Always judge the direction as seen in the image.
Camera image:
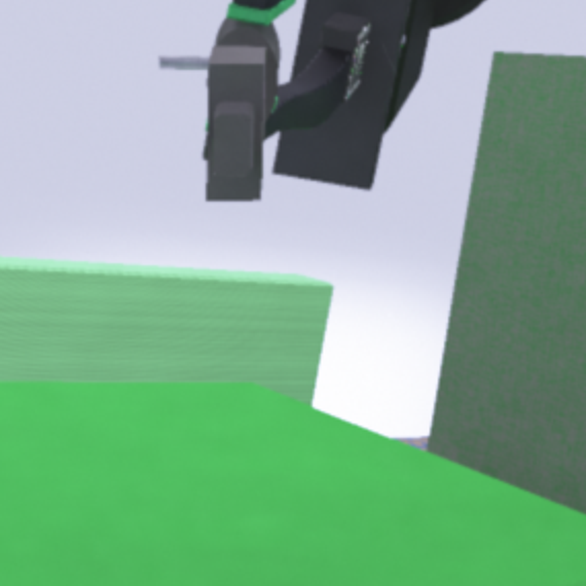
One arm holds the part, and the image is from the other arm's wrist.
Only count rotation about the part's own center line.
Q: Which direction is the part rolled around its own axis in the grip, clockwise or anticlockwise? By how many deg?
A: anticlockwise, 8.4 degrees
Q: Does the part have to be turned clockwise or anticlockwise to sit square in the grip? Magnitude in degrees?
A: clockwise, 8.4 degrees
